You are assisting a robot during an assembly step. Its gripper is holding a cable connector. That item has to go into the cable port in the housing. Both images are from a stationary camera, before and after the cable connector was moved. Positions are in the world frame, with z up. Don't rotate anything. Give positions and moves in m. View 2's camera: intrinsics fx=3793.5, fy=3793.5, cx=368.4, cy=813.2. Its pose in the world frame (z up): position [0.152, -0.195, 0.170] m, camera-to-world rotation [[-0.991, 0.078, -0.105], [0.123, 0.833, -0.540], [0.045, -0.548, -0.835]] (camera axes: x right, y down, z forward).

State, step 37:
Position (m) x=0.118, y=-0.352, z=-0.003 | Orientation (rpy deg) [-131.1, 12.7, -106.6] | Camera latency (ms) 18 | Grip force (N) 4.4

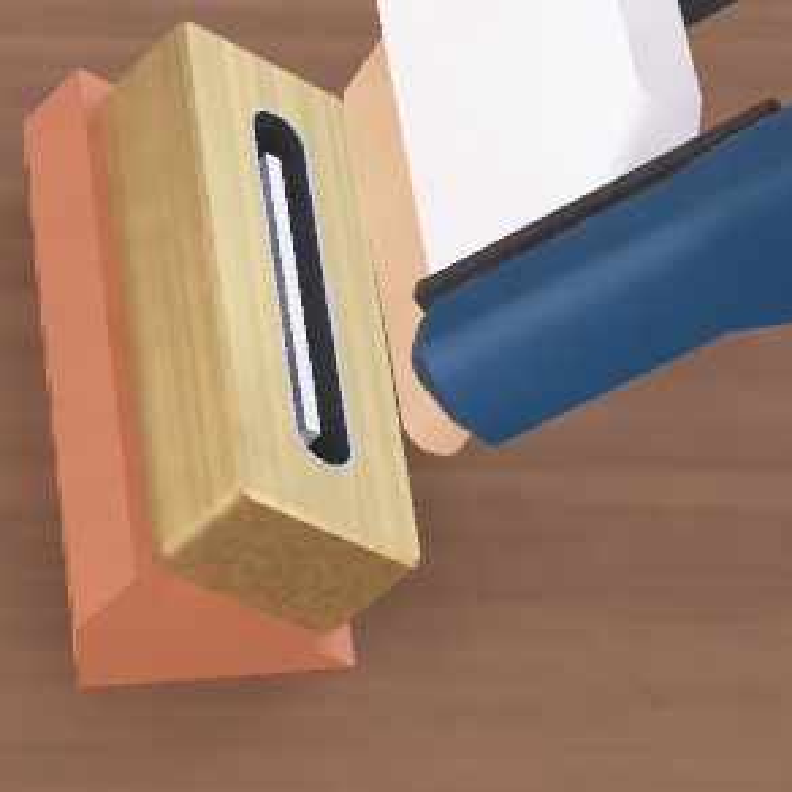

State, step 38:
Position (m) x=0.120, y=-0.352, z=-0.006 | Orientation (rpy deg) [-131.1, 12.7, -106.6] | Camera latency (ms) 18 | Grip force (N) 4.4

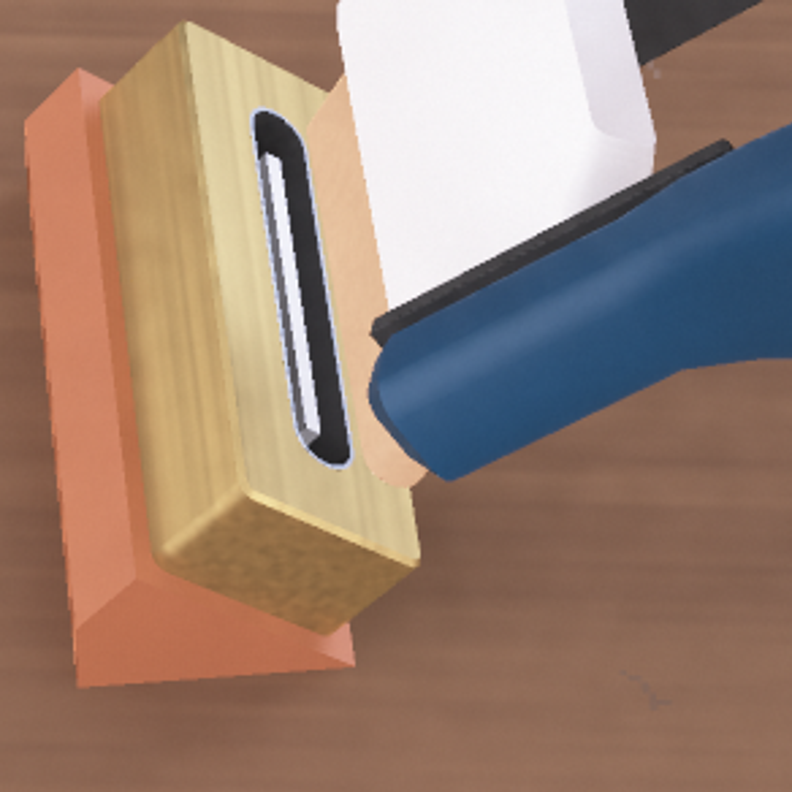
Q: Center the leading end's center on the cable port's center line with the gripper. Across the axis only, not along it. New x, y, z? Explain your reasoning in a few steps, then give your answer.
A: Now at x=0.120, y=-0.352, z=-0.006
Move by x=-0.005, y=-0.012, z=-0.004
x: 0.120 - 0.005 = 0.115
y: -0.352 - 0.012 = -0.364
z: -0.006 - 0.004 = -0.010
=> x=0.115, y=-0.364, z=-0.010
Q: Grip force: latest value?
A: 4.4 N
